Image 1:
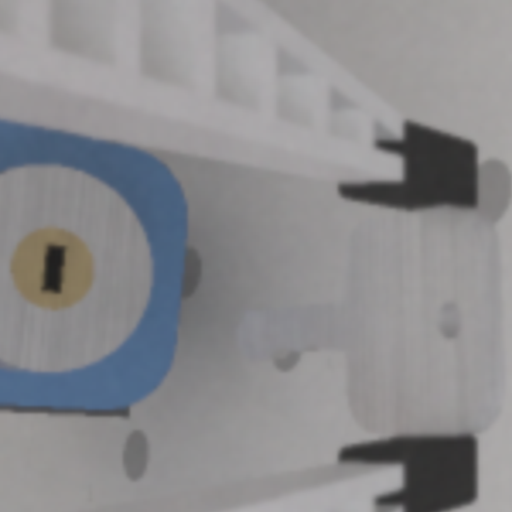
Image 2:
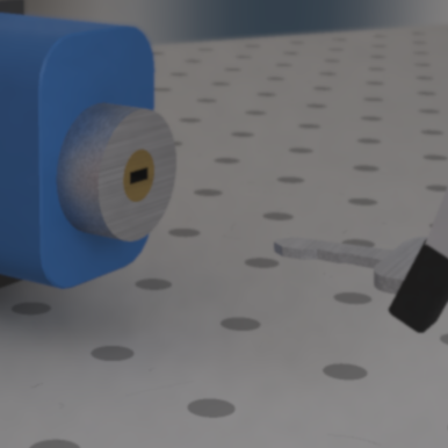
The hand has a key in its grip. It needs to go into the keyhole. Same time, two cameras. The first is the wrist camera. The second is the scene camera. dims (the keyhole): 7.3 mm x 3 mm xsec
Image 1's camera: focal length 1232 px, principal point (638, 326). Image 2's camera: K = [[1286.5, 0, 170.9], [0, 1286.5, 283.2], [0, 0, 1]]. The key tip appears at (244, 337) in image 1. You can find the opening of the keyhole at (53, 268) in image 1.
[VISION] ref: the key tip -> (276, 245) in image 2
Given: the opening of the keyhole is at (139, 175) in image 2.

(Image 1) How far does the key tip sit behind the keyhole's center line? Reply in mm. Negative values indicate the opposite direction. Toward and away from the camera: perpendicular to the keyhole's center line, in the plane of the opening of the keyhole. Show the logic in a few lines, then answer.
Image 1: tip at (244, 337), keyhole at (53, 268)
Image 2: tip at (276, 245), keyhole at (139, 175)
Let g be the gap along the axis, d the offset away from image 1's camera, and s the offset downward in image 1
s ≈ 10.4 mm
In image 1 it looks 22.0 mm out along the axis: 0.4 g + 0.91 d - 0.06 s = 22.0
In image 2 it looks 31.4 mm out along the axis: 0.82 g + 0.23 d - 0.52 s = 31.4
Solving: g = 43.2 mm, d = 5.9 mm
Answer: 5.9
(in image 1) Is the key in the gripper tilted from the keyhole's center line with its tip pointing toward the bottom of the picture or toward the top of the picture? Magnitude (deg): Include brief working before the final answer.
Tip at (244, 337)
50 mm back along its center line: (488, 318)
If it were straight, that would be at (501, 341)
The difference has a component of 24.0 px toward the top of the picture
At about 9.47 px/mm, that's 24.0 / 9.47 = 2.5 mm
Its rear end leans asin(2.5 / 50) = 3° that way, so its tip points toward the bottom of the picture
Answer: Down, 3 degrees
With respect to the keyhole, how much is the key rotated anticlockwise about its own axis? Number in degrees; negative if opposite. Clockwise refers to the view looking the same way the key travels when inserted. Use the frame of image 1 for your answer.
6
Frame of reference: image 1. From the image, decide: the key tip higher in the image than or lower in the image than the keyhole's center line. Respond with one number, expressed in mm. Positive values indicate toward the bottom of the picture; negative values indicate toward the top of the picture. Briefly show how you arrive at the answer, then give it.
Tip at (244, 337), keyhole at (53, 268)
Gap along the axis ≈ 43.1 mm
Pushed straight in, it lands at (93, 335)
Its miss has a component of 67.4 px toward the bottom of the picture
Scale that way ≈ 6.51 px/mm
Offset = 67.4 / 6.51 = 10.4 mm
Answer: 10.4
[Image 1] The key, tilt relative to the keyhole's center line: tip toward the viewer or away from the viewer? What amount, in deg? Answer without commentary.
Away, 2 degrees
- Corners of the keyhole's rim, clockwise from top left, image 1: (46, 243), (65, 246), (61, 293), (41, 291)
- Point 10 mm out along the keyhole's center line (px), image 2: (174, 181)
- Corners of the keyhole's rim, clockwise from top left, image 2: (129, 172), (148, 166), (147, 179), (129, 184)
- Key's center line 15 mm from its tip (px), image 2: (340, 254)
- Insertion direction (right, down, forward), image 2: [-0.82, -0.19, 0.53]
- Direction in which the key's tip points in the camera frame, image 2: [-0.85, -0.14, 0.51]
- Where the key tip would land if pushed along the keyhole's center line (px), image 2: (114, 213)
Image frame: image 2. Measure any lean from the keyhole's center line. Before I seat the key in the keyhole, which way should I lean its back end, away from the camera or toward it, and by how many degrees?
Toward the camera, by 2 degrees.
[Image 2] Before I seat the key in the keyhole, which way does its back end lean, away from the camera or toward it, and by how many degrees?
Away from the camera, by 2 degrees.
